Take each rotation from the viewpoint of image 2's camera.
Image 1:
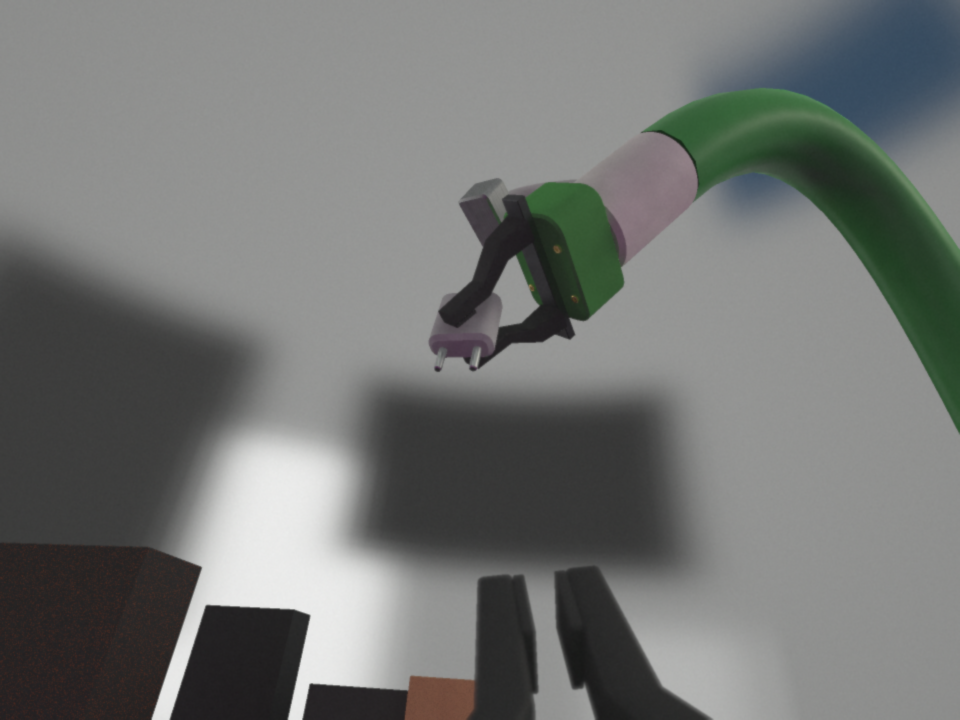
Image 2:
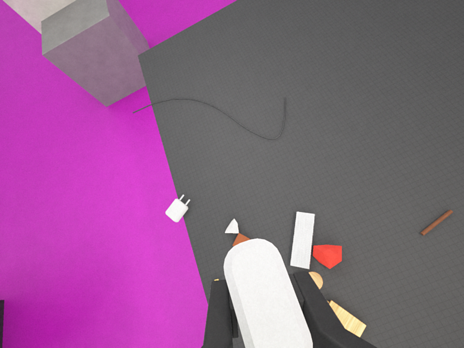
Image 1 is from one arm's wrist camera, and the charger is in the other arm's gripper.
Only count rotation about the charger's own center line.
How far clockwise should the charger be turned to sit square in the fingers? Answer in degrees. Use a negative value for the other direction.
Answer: 13
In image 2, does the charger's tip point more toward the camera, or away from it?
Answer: away
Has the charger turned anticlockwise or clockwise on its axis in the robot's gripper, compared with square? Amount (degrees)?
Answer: anticlockwise, 13°
